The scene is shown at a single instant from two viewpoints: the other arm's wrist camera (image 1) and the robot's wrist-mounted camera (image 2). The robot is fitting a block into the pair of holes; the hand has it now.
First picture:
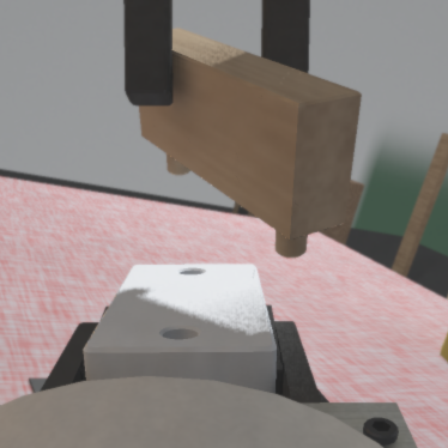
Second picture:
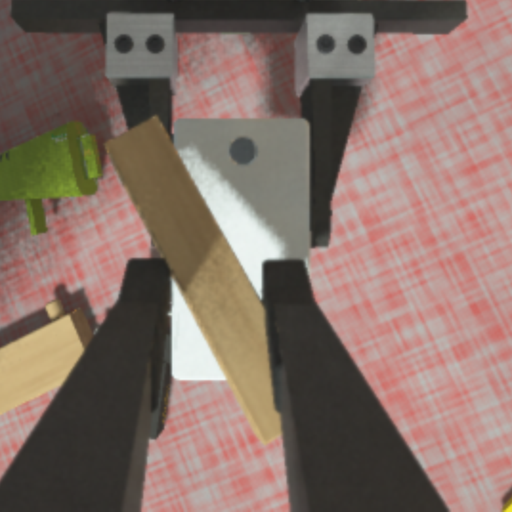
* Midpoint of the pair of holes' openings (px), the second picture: [242, 246]

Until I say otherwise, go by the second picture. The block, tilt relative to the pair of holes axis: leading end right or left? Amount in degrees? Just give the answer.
Left, 1 degree

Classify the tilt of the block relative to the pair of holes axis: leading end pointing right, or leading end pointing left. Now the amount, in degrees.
Left, 1 degree

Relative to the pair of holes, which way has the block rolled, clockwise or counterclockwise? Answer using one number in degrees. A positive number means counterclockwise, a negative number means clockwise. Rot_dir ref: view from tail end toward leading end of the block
30

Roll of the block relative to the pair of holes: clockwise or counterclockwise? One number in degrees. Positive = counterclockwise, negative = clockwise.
30
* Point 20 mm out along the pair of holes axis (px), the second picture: [247, 262]
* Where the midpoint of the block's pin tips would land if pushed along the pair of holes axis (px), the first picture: [228, 290]
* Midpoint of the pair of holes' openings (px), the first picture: [186, 296]
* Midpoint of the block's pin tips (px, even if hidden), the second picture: [204, 283]
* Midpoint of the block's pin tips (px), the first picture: [228, 206]

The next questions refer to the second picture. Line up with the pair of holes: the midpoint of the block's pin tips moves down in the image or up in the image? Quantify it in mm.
Up, 5 mm

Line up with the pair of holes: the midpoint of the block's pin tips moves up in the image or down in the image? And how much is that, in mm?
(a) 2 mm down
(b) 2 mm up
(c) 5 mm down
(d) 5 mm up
d
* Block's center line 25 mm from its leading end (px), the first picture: [226, 81]
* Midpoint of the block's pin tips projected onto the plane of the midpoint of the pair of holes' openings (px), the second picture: [205, 266]

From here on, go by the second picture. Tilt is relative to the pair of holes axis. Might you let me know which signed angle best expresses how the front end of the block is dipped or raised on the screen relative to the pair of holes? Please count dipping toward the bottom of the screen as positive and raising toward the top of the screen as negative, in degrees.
+17°

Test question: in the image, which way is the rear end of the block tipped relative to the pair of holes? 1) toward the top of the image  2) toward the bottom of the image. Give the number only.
1
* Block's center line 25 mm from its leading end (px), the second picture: [206, 270]

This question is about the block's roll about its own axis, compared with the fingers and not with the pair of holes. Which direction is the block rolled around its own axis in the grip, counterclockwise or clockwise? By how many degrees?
Counterclockwise, 30 degrees
